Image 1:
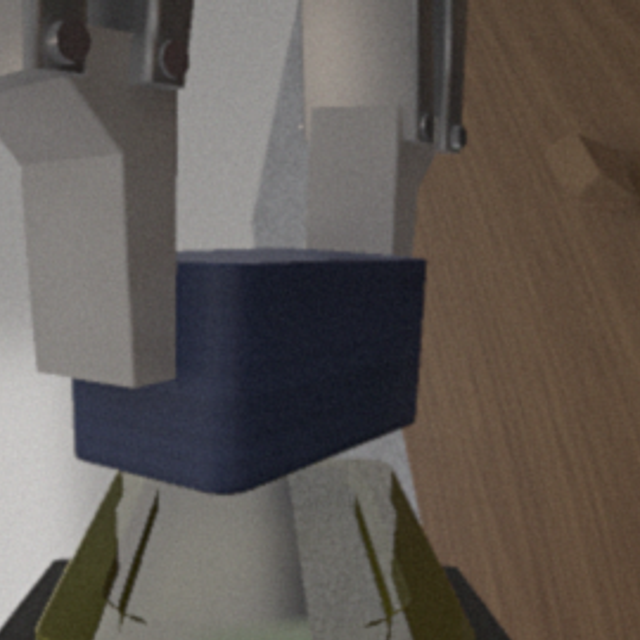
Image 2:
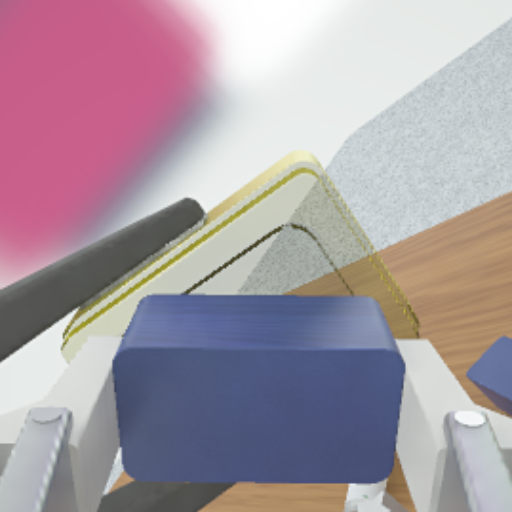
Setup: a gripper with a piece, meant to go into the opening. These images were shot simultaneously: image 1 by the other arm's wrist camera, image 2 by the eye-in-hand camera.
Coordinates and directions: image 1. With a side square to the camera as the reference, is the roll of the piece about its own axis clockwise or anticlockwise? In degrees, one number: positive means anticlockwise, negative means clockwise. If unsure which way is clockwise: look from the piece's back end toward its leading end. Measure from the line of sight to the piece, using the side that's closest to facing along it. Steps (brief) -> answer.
Across its leading end, its midline runs from (185, 420) to (345, 453)
Square to the camera, that would run from (162, 433) to (357, 438)
So it's rolled about 35° clockwise
=> -35
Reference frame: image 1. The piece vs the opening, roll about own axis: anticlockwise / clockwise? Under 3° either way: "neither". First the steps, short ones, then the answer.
Across its leading end, its midline runs from (185, 420) to (345, 453)
Matched to the opening, that would run from (162, 433) to (357, 438)
So it's rolled about 36° clockwise
=> Clockwise
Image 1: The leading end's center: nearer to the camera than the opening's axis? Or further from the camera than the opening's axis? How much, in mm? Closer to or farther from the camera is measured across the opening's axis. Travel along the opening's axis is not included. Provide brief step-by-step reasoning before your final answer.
Image 1: leading end at (260, 435), opening at (256, 525)
Image 2: leading end at (258, 357), opening at (239, 346)
Let g be the gap along the axis, d the offset away from image 1's camera, and s the offset to the right in image 1
s ≈ 0.2 mm
In image 1 it looks 14.1 mm out along the axis: 0.93 g + 0.36 d = 14.1
In image 2 it looks 4.7 mm across the axis (right is positive): 0.77 d + 0.64 s = 4.7
Solving: g = 12.9 mm, d = 5.9 mm
=> Further, 5.9 mm
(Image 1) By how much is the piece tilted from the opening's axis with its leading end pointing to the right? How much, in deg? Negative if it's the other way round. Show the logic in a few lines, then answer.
Leading end at (260, 435)
20 mm back along its center line: (263, 308)
If it were straight, that would be at (263, 308)
The difference has a component of 0.0 px to the left
At about 6.63 px/mm, that's 0.0 / 6.63 = 0.0 mm
Its back end leans asin(0.0 / 20) = 0° that way
=> 0
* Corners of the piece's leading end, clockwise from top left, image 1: (61, 457), (279, 394), (424, 421), (230, 500)
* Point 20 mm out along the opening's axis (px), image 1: (259, 399)
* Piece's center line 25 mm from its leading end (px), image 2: (258, 410)
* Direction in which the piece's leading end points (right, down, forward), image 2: [0.00, -0.46, 0.89]
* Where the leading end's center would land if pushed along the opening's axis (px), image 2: (259, 335)
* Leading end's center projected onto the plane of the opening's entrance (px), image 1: (258, 512)
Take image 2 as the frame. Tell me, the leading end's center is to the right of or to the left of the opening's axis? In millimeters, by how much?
Right, 4.8 mm
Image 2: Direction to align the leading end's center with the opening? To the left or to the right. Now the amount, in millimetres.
Left, 4.8 mm
